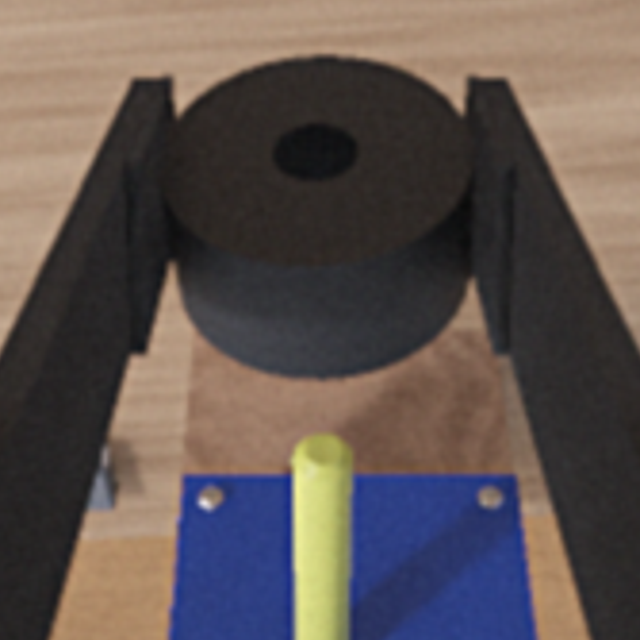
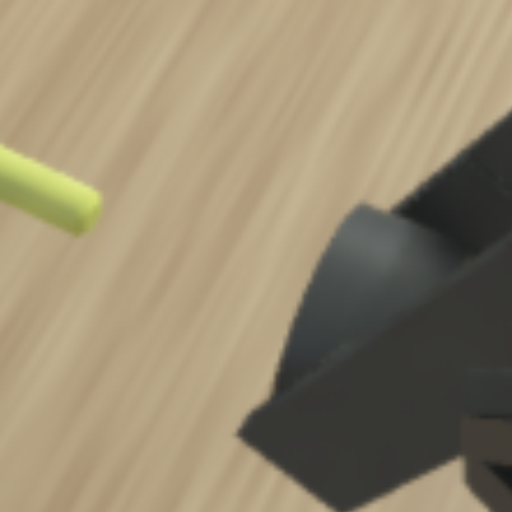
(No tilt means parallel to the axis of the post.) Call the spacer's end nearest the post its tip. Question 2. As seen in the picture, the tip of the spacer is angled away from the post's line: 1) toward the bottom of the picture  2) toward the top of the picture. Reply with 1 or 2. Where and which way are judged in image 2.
1

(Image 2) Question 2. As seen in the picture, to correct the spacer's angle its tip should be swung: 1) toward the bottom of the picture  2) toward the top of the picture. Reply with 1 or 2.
2

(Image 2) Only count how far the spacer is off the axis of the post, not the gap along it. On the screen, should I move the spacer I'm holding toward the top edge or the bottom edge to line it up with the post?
bottom

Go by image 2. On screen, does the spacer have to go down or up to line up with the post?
Down

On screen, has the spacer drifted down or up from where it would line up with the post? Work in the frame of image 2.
Up

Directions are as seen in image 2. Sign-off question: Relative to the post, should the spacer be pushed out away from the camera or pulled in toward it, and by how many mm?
Out away from the camera, 3 mm

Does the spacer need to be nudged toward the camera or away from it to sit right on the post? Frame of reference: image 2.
Away from it

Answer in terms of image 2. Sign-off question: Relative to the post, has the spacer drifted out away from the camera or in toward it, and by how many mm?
In toward the camera, 3 mm
